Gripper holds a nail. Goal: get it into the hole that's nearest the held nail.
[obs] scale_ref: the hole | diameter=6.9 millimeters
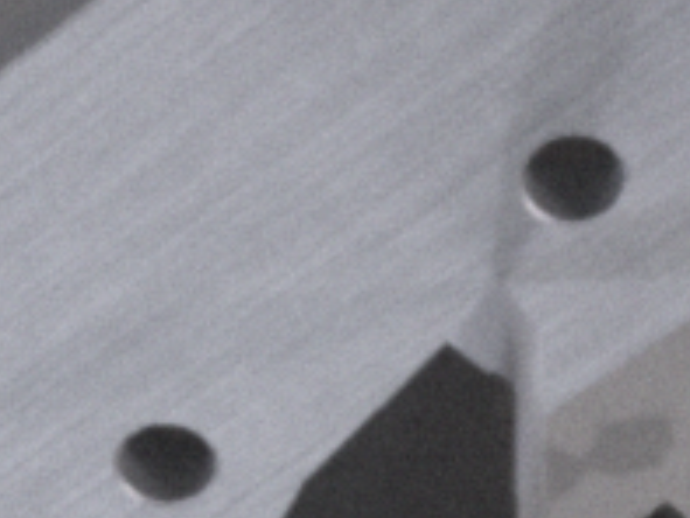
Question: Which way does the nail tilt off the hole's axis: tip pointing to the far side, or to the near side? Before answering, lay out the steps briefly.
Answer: If it were straight, the nail would be seen about 34° from end-on
It's seen about 29° from end-on
Its back end leans 34 - 29 = 5° to the near side, so its tip points to the far side
Final answer: Far side
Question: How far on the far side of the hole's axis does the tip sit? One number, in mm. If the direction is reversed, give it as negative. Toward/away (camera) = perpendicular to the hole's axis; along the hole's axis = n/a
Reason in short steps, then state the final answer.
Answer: Tip at [497, 282], hole at [574, 181]
Gap along the axis ≈ 0.2 mm
Pushed straight in, it lands at [497, 281]
Its miss has a component of 98.2 px to the far side
Scale that way ≈ 12.21 px/mm
Offset = 98.2 / 12.21 = 8.0 mm
Final answer: 8.0
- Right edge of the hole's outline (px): [624, 180]
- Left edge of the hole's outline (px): [523, 182]
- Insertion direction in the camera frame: [-0.06, -0.47, 0.88]
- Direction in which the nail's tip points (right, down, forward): [-0.07, -0.39, 0.92]
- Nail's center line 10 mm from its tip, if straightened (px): [496, 367]
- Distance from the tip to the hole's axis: 9.7 mm
